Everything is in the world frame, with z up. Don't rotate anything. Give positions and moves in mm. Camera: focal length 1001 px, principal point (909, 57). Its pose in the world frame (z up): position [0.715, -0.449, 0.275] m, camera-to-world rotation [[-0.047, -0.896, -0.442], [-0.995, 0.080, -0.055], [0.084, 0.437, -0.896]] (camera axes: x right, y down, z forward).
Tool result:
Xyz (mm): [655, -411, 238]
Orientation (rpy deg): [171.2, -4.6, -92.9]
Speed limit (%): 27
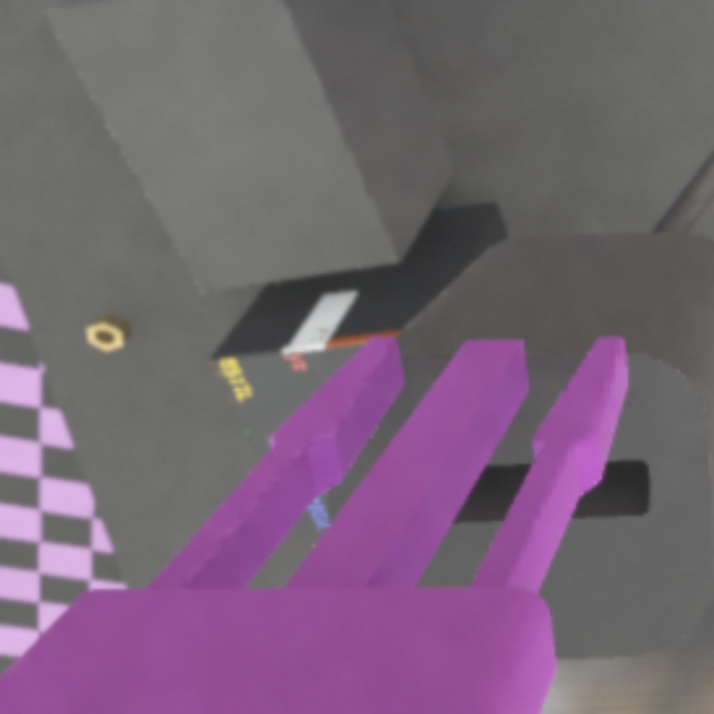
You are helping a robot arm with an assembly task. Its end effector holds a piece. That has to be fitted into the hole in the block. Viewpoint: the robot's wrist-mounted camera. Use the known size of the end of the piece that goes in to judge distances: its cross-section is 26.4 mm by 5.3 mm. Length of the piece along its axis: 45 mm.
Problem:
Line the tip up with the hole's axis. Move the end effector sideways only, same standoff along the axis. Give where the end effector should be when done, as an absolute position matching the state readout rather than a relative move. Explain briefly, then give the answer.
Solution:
Now at [655, -411, 238]
Move by [-13, 1, 4]
x: 655 - 13 = 642
y: -411 + 1 = -410
z: 238 + 4 = 242
Answer: [642, -410, 242]
